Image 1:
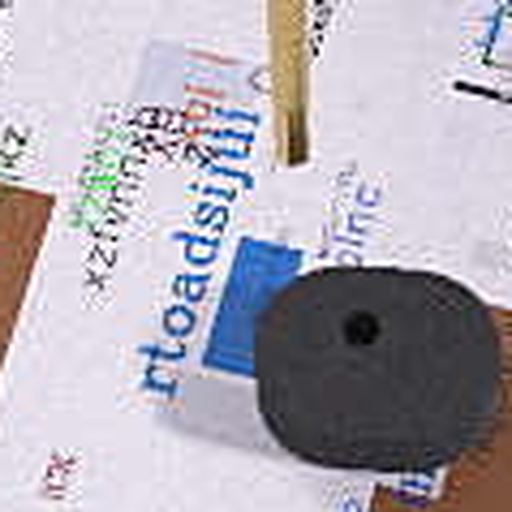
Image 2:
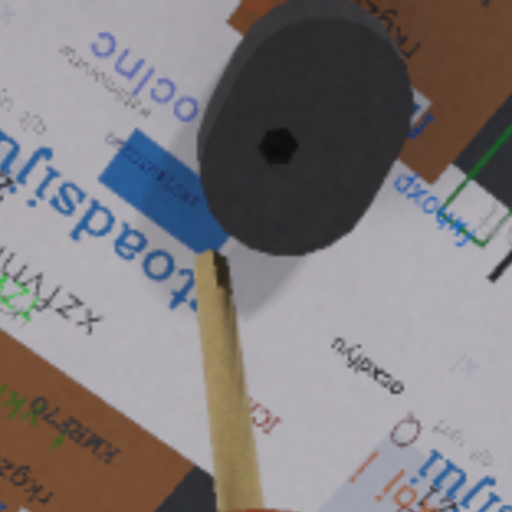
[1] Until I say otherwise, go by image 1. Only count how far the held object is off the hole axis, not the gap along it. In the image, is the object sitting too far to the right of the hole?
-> No

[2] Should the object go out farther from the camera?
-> No

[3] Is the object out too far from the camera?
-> Yes

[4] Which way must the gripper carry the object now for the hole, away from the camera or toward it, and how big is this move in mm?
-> Toward the camera, 6 mm.

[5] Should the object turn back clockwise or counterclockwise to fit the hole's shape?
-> clockwise

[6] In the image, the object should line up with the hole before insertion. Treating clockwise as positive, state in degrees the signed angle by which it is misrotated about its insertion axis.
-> -24°

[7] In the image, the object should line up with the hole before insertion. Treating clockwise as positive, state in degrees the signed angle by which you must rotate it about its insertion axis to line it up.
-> +24°
